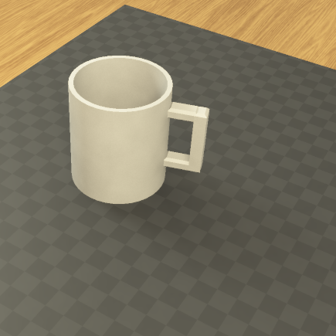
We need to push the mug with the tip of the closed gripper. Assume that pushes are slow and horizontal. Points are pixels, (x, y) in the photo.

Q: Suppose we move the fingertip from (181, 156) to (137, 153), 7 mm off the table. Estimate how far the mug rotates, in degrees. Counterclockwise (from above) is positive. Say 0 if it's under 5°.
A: 25
